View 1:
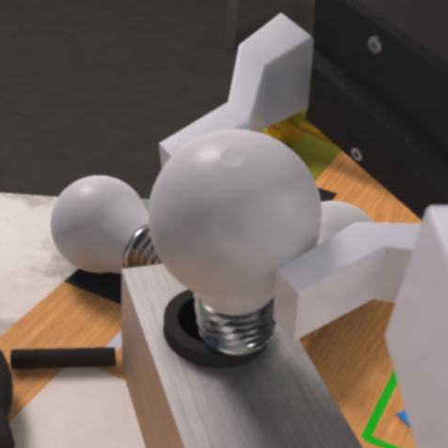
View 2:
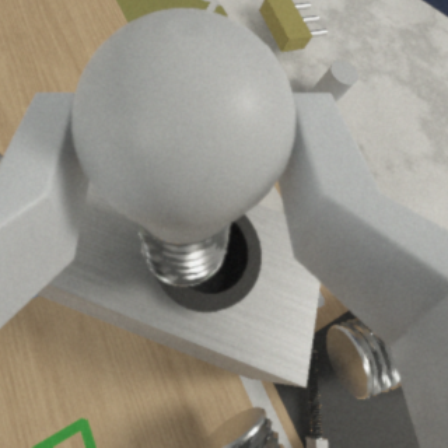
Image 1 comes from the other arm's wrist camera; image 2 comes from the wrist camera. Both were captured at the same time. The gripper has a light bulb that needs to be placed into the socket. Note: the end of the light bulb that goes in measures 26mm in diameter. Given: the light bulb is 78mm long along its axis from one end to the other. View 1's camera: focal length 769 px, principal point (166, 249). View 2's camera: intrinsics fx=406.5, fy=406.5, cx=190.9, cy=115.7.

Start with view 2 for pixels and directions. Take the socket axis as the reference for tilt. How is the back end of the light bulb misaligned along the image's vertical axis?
Tilted up
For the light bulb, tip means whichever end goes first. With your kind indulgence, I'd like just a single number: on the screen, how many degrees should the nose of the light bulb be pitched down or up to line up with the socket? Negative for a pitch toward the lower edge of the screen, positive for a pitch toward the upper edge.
+15°
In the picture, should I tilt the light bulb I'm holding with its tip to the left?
Yes
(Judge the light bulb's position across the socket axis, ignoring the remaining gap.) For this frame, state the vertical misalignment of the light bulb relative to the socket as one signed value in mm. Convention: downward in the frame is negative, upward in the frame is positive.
-1 mm
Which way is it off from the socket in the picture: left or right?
Left
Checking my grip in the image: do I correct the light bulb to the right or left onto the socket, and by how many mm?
Right, 9 mm
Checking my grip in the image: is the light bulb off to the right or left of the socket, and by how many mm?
Left, 9 mm
